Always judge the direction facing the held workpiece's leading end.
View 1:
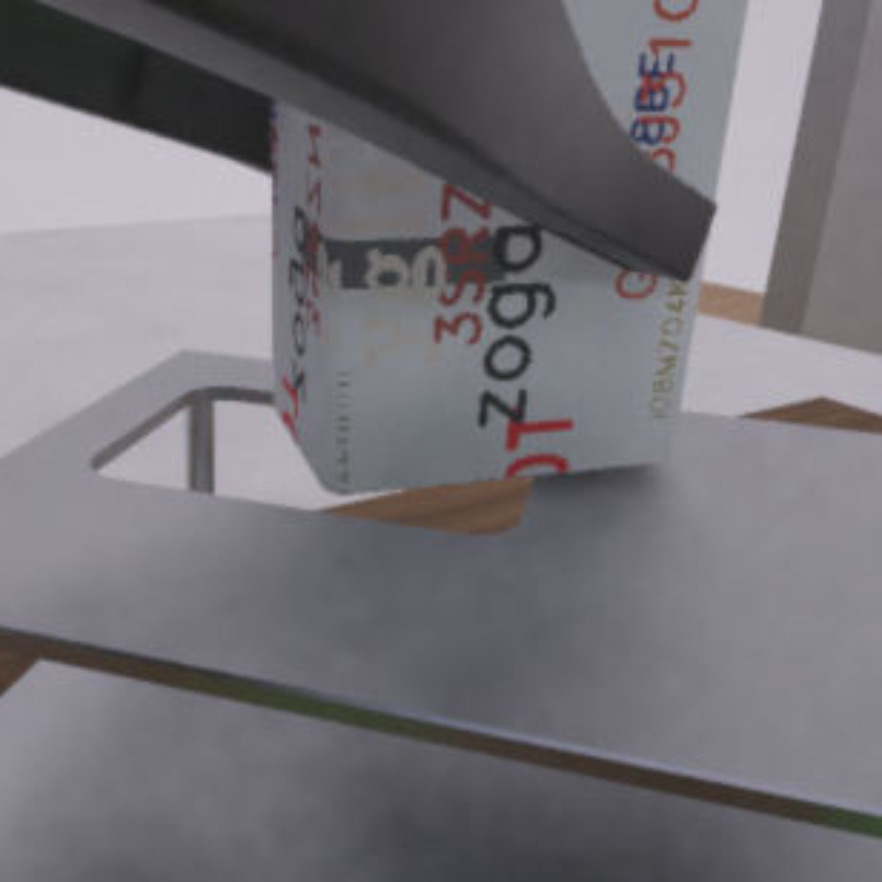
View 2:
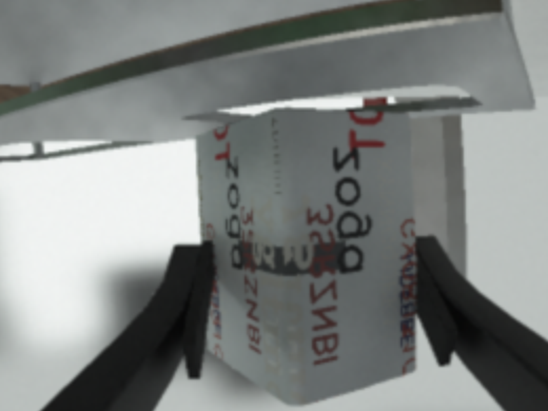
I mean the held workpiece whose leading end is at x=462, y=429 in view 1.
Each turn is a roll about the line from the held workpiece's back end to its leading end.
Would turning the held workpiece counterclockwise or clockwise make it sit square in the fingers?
Clockwise
